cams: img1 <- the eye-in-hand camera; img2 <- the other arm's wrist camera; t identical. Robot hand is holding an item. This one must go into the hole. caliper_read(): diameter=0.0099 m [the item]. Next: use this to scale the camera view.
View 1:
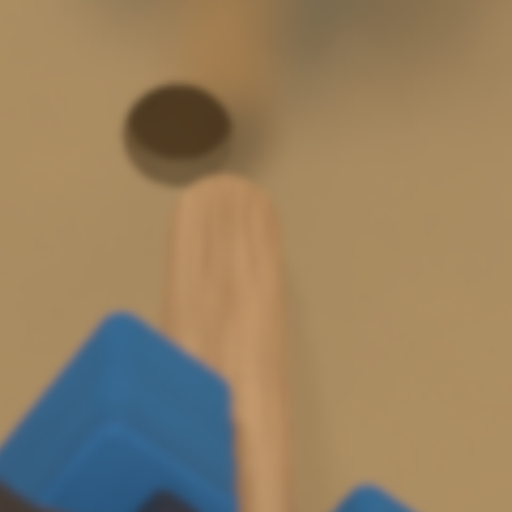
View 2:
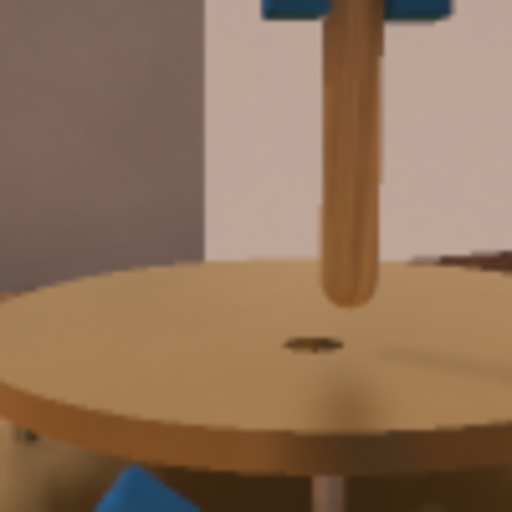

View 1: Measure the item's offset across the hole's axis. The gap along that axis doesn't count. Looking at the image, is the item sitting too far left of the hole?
No
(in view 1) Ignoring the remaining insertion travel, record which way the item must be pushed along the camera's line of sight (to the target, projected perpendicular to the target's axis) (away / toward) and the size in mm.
Toward, 4.1 mm
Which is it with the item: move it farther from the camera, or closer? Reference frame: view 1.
Move it closer to the camera, 4.1 mm.
